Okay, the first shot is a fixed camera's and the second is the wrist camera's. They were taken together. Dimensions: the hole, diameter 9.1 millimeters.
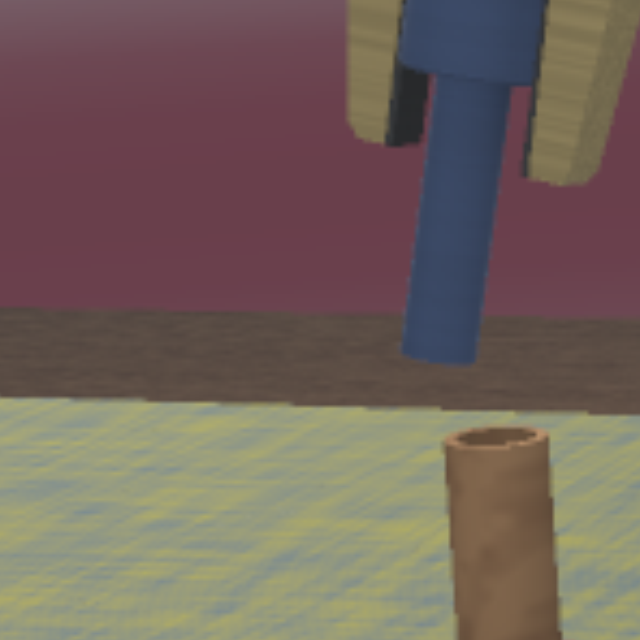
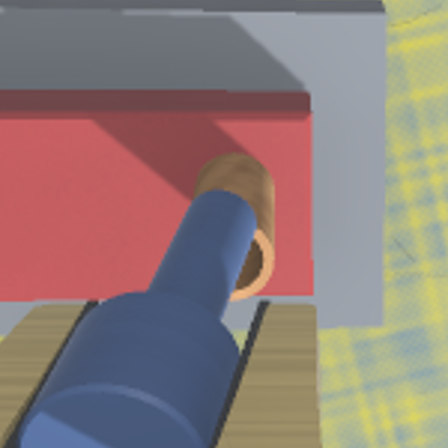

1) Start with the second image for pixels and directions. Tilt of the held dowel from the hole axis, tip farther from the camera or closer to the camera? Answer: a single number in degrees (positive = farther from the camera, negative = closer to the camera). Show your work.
Tip at (221, 221)
30 mm back along its center line: (163, 353)
If it were straight, that would be at (209, 324)
The difference has a component of 34.9 px farther from the camera
At about 8.94 px/mm, that's 34.9 / 8.94 = 3.9 mm
Its rear end leans asin(3.9 / 30) = 7° that way, so its tip points closer to the camera
Answer: -7

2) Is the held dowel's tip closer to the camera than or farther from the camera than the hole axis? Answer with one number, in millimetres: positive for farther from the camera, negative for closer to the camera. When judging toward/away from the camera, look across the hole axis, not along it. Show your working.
The second image: tip at (221, 221), hole at (228, 260)
The first image: tip at (438, 356), hole at (495, 436)
Let g be the gap along the axis, d the offset away from the second image's camera, and s the offset to the right in the second image
s ≈ -1.3 mm
In the second image it looks -4.6 mm out along the axis: 0.37 g + 0.93 d + 0.01 s = -4.6
In the first image it looks 9.2 mm out along the axis: 0.98 g + 0.15 d + 0.15 s = 9.2
Solving: g = 11.0 mm, d = -9.3 mm
Answer: -9.3
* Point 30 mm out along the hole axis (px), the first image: (478, 173)
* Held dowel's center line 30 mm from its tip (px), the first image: (473, 89)
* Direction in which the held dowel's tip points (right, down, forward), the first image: [-0.13, 0.99, 0.09]
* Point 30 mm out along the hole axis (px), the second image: (219, 360)
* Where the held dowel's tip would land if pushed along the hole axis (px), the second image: (224, 191)
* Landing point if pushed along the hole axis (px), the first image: (444, 454)
